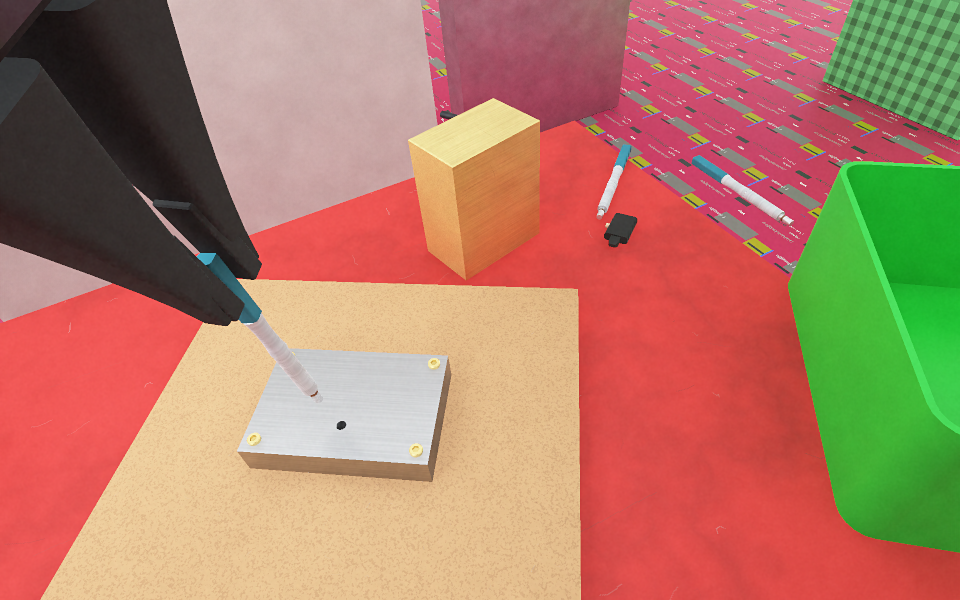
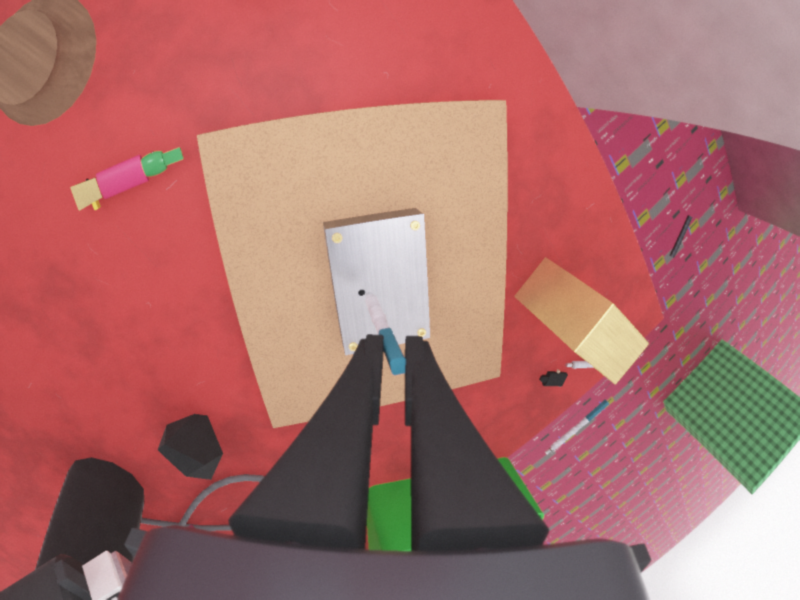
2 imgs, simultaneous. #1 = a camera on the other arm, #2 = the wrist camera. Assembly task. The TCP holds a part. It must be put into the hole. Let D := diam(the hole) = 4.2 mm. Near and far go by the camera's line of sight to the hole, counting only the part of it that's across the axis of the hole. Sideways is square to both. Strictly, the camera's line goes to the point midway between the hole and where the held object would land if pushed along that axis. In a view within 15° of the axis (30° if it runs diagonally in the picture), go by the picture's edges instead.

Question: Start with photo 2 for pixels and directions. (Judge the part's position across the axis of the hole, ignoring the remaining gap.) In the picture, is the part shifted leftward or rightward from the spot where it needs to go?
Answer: It's shifted rightward.
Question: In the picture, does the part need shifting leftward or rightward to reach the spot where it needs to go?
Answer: It needs shifting leftward.
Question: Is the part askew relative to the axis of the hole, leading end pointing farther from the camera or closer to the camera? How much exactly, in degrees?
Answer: farther, 8 degrees
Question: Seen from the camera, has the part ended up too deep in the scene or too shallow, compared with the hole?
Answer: Too shallow
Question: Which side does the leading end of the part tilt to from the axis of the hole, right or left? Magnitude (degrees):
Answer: right, 1 degree
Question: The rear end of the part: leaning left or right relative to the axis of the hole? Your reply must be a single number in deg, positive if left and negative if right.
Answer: +1
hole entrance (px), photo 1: [341, 425]
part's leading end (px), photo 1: [318, 399]
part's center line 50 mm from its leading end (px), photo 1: [256, 322]
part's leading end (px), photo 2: [369, 295]
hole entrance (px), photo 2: [361, 292]
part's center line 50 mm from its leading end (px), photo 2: [384, 332]
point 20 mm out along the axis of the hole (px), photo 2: [368, 308]
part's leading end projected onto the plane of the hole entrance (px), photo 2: [363, 283]
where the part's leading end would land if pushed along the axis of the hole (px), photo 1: [329, 420]
